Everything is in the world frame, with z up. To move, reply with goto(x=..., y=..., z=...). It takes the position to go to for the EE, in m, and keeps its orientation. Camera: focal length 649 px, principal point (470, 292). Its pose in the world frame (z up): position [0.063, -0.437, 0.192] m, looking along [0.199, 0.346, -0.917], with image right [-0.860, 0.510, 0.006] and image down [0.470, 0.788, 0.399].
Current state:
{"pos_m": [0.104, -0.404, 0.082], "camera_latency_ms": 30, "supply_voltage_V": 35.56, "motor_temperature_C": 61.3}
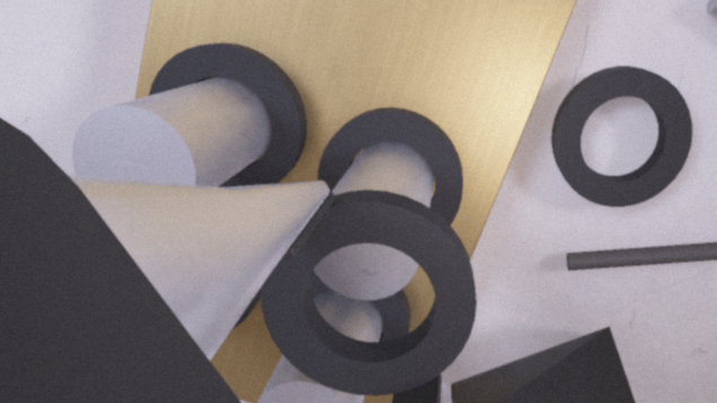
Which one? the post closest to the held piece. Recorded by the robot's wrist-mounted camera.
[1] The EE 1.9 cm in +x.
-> goto(x=0.123, y=-0.404, z=0.082)
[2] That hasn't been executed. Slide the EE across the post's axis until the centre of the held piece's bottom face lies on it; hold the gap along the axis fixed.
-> goto(x=0.103, y=-0.410, z=0.082)
